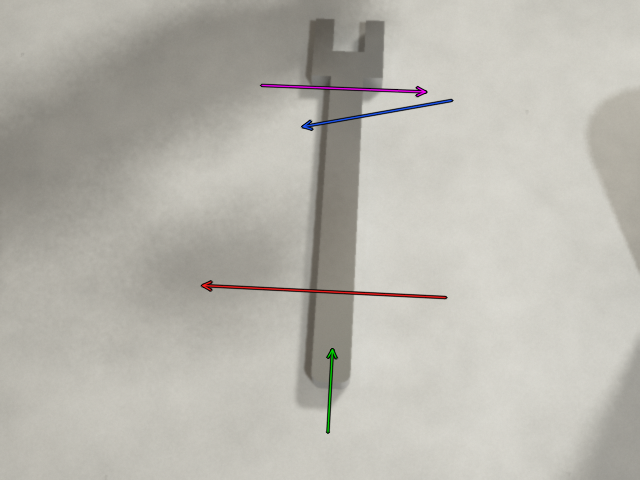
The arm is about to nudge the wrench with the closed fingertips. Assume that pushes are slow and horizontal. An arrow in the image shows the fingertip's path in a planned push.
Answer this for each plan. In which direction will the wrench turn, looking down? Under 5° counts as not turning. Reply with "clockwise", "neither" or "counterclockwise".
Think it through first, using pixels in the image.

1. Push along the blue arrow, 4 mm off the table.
Center of mass: (342, 168)
Path: (451, 100) to (303, 126)
Looking along the push, its line passes 27 mm right of the center of mass.
Pushing on the right turns it counterclockwise.
Answer: counterclockwise
